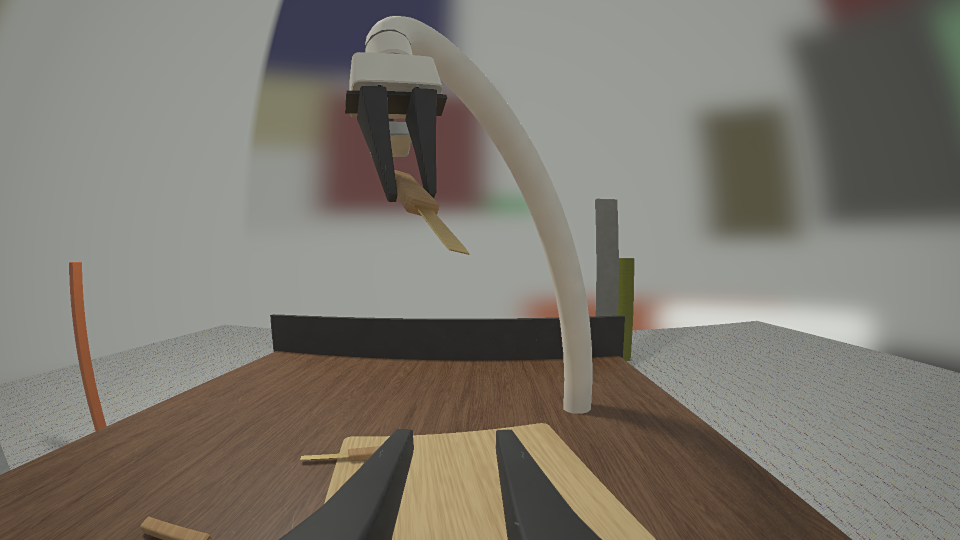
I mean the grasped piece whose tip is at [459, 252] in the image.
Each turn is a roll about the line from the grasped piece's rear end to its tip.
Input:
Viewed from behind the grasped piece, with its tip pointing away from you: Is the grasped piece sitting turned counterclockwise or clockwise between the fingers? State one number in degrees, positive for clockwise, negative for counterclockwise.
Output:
-17

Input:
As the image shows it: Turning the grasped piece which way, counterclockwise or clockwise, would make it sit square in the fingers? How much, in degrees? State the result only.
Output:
Counterclockwise, 17°

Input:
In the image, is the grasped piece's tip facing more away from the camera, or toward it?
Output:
Toward

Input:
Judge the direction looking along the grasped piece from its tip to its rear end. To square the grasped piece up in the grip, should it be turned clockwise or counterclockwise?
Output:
Counterclockwise
